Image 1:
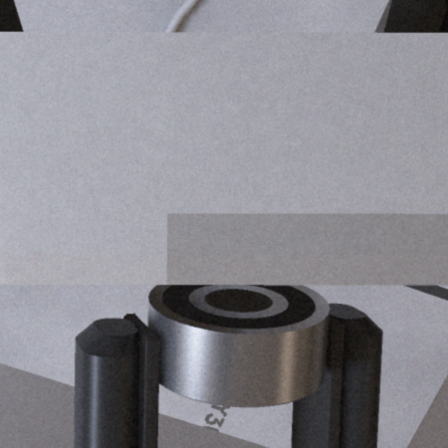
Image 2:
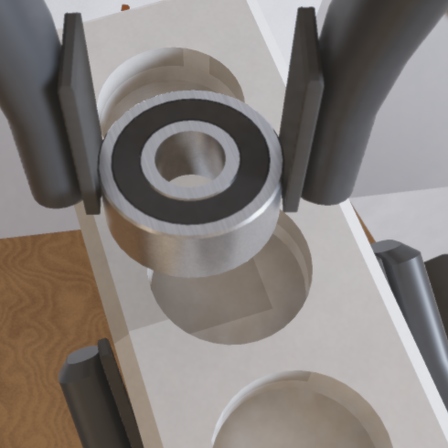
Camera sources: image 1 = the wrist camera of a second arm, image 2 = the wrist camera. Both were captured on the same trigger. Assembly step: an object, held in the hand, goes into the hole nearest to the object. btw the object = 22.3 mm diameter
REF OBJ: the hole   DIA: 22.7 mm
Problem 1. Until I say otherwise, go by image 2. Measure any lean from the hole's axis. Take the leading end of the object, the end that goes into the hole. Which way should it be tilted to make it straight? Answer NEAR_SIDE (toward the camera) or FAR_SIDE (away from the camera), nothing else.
FAR_SIDE
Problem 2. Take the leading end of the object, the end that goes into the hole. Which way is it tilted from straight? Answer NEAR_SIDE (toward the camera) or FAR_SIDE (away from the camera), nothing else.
NEAR_SIDE
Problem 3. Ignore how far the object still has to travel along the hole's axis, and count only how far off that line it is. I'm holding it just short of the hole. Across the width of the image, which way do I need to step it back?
To the right.
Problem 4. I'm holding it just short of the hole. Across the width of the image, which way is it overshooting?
To the left.
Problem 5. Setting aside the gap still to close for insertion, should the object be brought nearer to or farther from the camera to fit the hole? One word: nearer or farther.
nearer
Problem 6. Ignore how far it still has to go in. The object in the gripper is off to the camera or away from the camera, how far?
Away from the camera, 3.3 mm.
